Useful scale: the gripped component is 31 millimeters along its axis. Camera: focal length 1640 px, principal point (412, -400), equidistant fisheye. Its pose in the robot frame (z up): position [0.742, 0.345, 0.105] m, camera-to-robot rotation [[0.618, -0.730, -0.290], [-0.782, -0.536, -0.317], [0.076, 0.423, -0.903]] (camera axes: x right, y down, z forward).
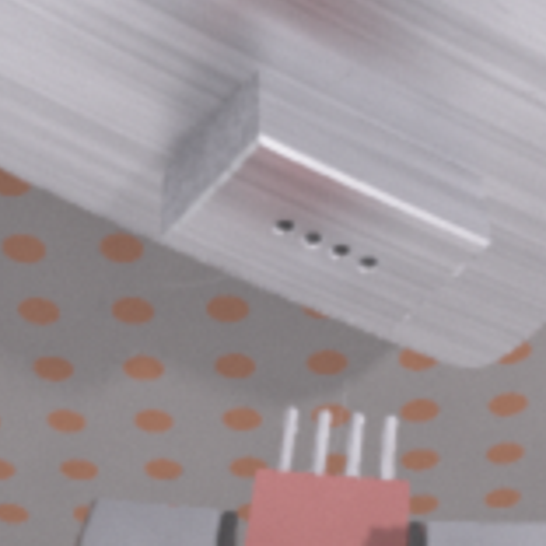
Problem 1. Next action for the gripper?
Tilt the gripped component's back end 6.5° right and 6.9° to the far side, pivoting on its tip. Roll it 33.2° clockwise, as seen from its back end. Move the gripped component 12 mm to the near side. Then slide it straight in.
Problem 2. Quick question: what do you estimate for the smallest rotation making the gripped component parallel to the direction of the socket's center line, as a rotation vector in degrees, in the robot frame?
[9, -1, 0]
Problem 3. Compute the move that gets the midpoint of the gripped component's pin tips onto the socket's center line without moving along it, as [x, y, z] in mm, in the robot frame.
[9.6, 8.0, 0.0]
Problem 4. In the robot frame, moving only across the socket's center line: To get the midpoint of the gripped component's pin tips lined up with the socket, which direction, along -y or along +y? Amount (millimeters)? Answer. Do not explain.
8 mm +y
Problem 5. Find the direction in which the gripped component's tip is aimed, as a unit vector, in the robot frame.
[-0.02, -0.16, -0.99]
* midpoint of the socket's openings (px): (326, 246)
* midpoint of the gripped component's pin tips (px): (340, 416)
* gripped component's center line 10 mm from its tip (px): (330, 512)
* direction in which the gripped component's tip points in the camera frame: [0.04, -0.31, 0.95]
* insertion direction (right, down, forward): [-0.08, -0.42, 0.90]
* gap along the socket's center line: 7 mm
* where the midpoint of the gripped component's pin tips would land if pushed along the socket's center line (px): (336, 347)
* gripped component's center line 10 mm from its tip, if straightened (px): (346, 521)
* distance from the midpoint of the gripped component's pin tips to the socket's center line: 12 mm
